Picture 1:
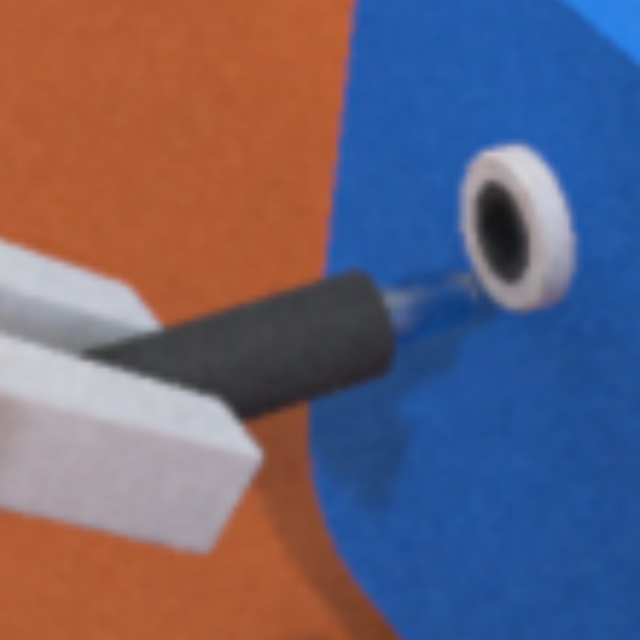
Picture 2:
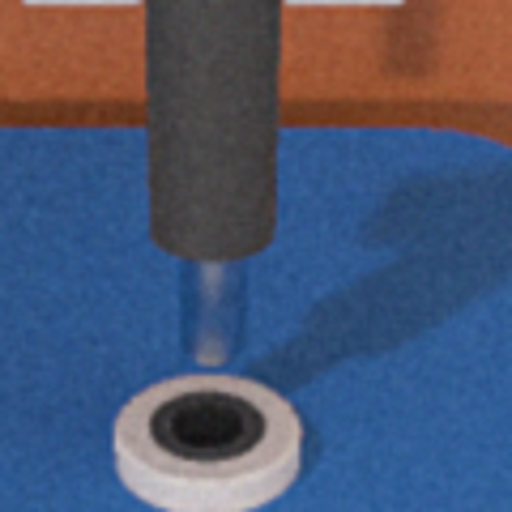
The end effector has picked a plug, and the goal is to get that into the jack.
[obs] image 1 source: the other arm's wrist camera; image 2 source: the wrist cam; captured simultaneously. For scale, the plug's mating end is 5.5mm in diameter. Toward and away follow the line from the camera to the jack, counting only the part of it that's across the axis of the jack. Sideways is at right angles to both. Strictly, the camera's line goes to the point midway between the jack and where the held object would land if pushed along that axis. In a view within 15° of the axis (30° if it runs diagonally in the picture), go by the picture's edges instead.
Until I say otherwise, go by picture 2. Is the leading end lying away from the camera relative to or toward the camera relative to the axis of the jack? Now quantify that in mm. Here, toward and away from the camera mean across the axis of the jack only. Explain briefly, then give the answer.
Picture 2: leading end at [212, 352], jack at [207, 425]
Picture 1: leading end at [465, 291], jack at [501, 232]
Let g be the gap along the axis, d the offset away from picture 2's camera, and s the offset to the right in picture 2
s ≈ 0.4 mm
In picture 2 it looks 6.0 mm out along the axis: 0.8 g + 0.6 d = 6.0
In picture 1 it looks 4.4 mm across the axis (down is positive): 0.78 d - 0.62 s = 4.4
Solving: g = 3.0 mm, d = 6.0 mm
=> Away, 6.0 mm
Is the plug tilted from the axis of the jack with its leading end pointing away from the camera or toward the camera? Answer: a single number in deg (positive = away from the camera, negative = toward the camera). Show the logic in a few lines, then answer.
If it were straight, the plug would be seen about 55° from end-on
It's seen about 58° from end-on
Its back end leans 58 - 55 = 3° away from the camera, so its leading end points toward the camera
=> -3
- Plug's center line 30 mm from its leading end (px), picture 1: [188, 379]
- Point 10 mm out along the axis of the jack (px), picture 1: [413, 255]
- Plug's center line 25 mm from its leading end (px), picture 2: [213, 60]
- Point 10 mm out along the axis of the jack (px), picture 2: [207, 321]
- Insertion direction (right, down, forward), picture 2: [0.00, 0.75, 0.66]
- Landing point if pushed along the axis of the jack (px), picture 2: [212, 383]
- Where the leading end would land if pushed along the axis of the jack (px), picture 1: [492, 284]
